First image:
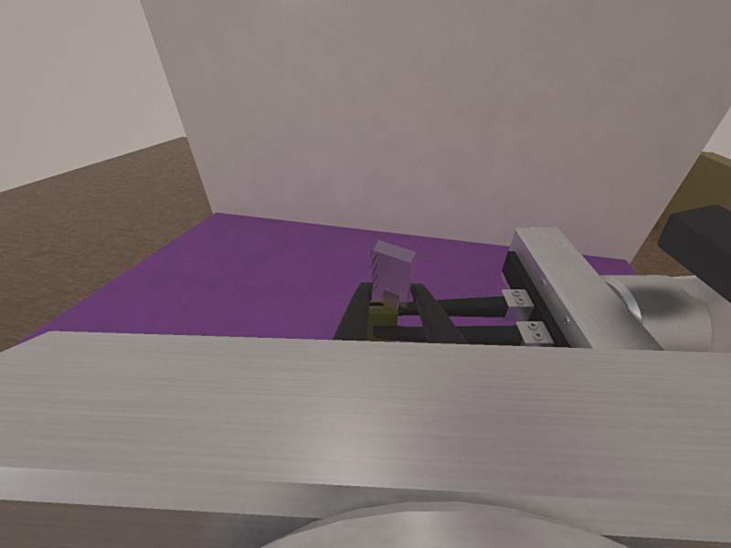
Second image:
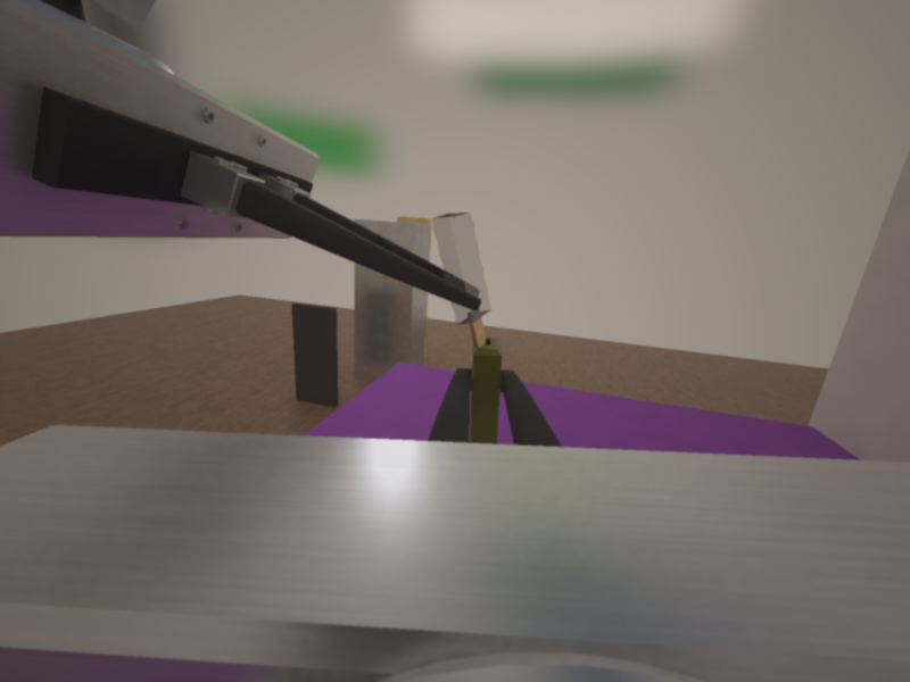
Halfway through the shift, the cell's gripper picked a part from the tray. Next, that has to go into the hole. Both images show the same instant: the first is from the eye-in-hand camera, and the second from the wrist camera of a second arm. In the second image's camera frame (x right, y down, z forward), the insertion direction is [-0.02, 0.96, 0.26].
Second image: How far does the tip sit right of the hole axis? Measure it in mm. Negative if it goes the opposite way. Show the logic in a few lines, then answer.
Tip at (481, 345), hole at (487, 341)
Gap along the axis ≈ 0.7 mm
Pushed straight in, it lands at (480, 346)
Its miss has a component of 5.9 px left
Scale that way ≈ 2.19 px/mm
Offset = 5.9 / 2.19 = 2.7 mm
=> -2.7
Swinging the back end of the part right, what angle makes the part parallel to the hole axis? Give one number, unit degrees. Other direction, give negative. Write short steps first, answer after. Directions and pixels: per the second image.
Tip at (481, 345)
50 mm back along its center line: (455, 231)
If it were straight, that would be at (485, 228)
The difference has a component of 30.1 px left
At about 2.43 px/mm, that's 30.1 / 2.43 = 12.4 mm
Its back end leans asin(12.4 / 50) = 14° that way, so its tip points right
=> 14
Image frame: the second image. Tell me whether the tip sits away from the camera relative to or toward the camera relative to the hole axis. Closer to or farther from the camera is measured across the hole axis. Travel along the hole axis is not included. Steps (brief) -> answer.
The second image: tip at (481, 345), hole at (487, 341)
The first image: tip at (390, 307), hole at (376, 304)
Let g be the gap along the axis, d the offset away from the second image's camera, and s the offset to the right in the second image
s ≈ -2.7 mm
In the second image it looks -1.9 mm out along the axis: 0.97 g + 0.26 d = -1.9
In the first image it looks 9.5 mm across the axis (right is positive): -1.0 d + 0.05 s = 9.5
Solving: g = 0.6 mm, d = -9.6 mm
=> Toward
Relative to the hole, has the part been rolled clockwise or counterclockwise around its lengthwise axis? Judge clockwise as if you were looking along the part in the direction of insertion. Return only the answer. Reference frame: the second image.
Clockwise
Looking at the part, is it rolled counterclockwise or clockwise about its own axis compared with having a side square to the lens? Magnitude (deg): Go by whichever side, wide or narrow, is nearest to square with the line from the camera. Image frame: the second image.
Clockwise, 25°
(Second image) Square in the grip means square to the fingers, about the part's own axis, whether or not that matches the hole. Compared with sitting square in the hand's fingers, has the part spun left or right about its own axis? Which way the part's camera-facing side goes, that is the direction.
Left
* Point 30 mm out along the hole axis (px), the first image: (376, 269)
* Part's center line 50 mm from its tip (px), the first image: (393, 259)
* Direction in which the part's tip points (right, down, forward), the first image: [0.04, 0.59, 0.81]
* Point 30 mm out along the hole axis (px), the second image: (490, 277)
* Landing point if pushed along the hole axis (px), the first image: (390, 307)
